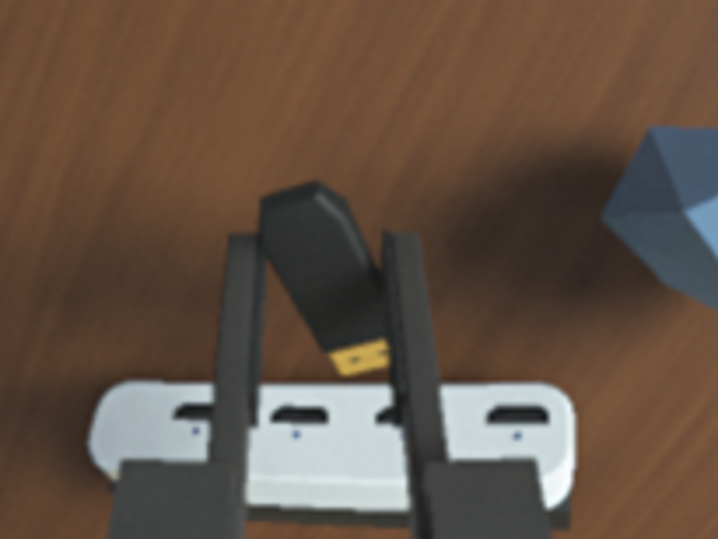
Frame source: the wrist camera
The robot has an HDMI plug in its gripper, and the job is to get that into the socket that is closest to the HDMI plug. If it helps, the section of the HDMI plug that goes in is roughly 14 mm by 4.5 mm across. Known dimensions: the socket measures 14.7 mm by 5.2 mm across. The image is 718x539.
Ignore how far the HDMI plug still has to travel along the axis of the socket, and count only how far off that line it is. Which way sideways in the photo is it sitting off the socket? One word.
left

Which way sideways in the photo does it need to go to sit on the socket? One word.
right

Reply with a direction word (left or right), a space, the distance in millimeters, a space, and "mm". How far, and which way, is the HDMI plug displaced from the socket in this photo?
left 3 mm

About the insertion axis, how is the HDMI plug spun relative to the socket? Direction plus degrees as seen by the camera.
CCW 11°

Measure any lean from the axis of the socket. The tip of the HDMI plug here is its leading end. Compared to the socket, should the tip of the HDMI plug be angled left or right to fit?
Left.

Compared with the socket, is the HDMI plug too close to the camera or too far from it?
Too far

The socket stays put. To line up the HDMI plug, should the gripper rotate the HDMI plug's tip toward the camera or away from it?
Rotate the tip 9° away from the camera.
